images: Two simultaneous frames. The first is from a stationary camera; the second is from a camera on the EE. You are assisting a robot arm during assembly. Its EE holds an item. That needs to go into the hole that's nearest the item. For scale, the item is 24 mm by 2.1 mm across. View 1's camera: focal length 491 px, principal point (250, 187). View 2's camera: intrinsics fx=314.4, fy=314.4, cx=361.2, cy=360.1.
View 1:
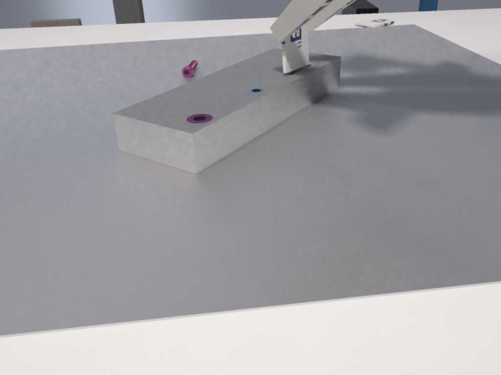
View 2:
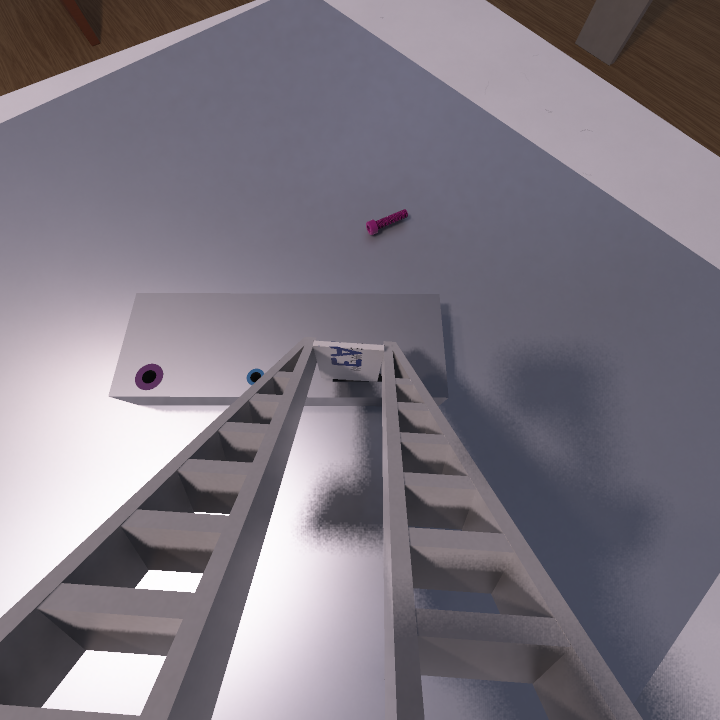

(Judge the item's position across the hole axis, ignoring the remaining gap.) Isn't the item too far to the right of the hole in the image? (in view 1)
No
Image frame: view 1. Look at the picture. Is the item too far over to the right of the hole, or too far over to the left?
left
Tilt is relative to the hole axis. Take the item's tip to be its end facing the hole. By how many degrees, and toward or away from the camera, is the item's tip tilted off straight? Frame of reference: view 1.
3 degrees, toward the camera.
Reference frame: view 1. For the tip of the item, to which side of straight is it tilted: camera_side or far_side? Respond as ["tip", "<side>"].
["tip", "camera_side"]
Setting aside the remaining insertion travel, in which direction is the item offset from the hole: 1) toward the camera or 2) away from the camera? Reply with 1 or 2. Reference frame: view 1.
1
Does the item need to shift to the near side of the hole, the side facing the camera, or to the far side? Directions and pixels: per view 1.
far
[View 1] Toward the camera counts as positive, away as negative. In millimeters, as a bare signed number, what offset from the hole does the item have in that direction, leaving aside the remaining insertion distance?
5.1
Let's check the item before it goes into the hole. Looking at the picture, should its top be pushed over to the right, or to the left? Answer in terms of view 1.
Right
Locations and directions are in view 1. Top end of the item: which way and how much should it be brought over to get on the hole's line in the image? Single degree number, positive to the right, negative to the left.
3°
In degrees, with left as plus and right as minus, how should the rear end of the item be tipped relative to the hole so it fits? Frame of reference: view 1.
-3°
